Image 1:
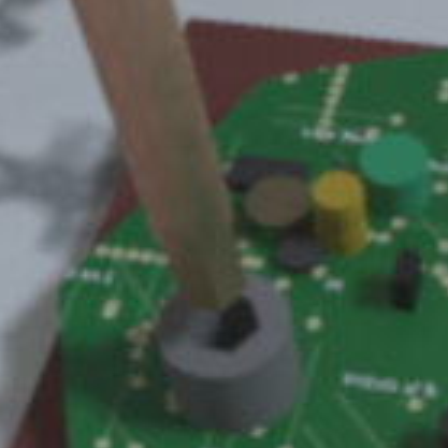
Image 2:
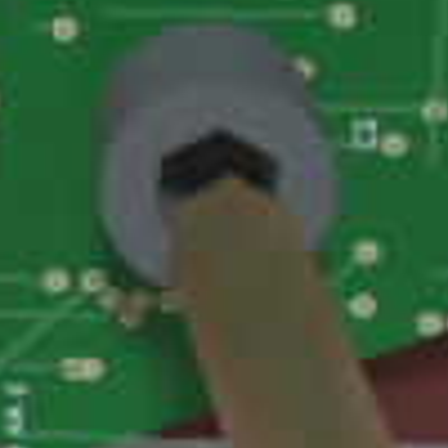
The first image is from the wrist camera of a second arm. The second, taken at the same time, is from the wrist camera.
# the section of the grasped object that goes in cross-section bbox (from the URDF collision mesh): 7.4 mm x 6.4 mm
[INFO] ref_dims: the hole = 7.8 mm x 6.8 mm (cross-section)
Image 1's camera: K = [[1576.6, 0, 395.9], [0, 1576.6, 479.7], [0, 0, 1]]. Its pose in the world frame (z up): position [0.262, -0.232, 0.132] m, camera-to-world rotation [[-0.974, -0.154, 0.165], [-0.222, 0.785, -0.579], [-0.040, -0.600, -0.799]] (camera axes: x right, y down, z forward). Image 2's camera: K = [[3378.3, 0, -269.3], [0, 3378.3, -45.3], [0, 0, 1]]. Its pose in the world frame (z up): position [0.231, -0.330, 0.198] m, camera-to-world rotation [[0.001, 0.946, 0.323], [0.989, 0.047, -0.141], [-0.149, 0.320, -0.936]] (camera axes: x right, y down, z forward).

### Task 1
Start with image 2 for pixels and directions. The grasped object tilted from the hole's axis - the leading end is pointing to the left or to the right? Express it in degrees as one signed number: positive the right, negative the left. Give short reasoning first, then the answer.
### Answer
Leading end at (226, 233)
20 mm back along its center line: (290, 396)
If it were straight, that would be at (259, 396)
The difference has a component of 30.2 px to the right
At about 20.43 px/mm, that's 30.2 / 20.43 = 1.5 mm
Its back end leans asin(1.5 / 20) = 4° that way, so its leading end points to the left
Answer: -4
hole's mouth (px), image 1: (222, 322)
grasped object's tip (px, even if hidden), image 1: (212, 284)
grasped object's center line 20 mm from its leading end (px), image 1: (169, 147)
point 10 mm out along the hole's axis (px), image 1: (205, 256)
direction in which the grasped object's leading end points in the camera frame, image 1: [0.08, 0.46, 0.88]
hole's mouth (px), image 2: (217, 191)
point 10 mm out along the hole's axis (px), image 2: (232, 263)
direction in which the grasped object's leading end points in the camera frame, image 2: [-0.02, -0.32, 0.95]
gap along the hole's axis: 5.9 mm
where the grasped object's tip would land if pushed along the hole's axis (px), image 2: (218, 192)
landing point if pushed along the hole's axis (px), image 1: (221, 322)
